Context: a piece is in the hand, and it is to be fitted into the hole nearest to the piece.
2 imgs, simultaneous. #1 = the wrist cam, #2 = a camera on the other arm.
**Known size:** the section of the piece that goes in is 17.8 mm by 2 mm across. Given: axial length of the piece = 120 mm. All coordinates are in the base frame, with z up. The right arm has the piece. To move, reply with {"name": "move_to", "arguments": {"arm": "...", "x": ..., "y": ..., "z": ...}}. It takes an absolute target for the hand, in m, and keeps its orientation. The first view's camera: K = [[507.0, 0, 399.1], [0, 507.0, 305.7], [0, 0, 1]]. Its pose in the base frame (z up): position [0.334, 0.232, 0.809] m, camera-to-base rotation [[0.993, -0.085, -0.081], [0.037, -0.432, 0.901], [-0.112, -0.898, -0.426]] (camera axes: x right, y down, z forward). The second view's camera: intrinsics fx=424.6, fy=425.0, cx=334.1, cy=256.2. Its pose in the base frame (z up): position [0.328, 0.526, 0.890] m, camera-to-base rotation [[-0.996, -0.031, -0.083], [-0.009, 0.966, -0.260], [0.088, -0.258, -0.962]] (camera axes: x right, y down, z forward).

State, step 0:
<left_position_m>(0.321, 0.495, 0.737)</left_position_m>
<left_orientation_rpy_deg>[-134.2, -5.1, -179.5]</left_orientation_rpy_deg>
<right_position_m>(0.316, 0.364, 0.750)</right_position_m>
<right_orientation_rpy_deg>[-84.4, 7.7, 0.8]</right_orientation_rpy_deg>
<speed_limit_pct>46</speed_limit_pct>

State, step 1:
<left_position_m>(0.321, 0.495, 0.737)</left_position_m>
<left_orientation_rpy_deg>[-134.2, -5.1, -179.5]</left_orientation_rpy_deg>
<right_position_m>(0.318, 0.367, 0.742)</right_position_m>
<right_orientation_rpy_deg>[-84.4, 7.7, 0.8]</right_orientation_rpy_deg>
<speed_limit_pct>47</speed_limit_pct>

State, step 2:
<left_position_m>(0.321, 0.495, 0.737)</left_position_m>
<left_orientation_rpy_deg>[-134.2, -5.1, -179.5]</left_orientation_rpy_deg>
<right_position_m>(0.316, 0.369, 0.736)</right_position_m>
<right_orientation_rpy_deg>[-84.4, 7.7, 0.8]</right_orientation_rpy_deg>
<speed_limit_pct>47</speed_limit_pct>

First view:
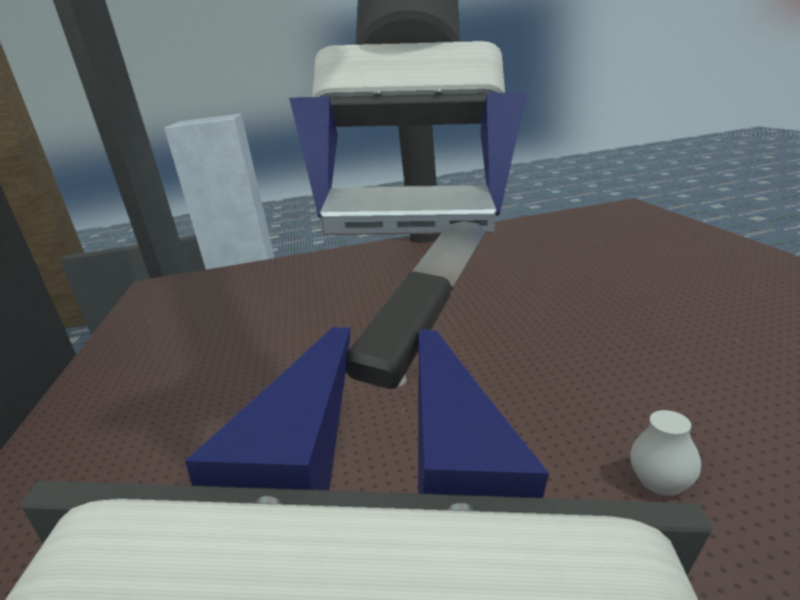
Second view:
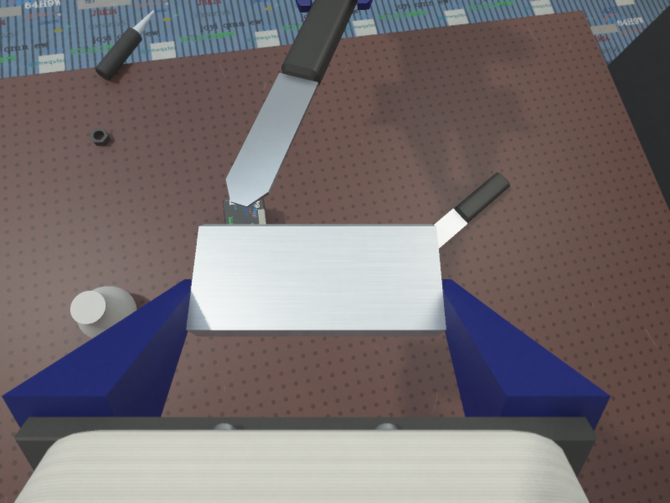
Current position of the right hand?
(0.316, 0.369, 0.736)
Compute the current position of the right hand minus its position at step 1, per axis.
(-0.002, 0.002, -0.006)
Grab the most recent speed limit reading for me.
47%
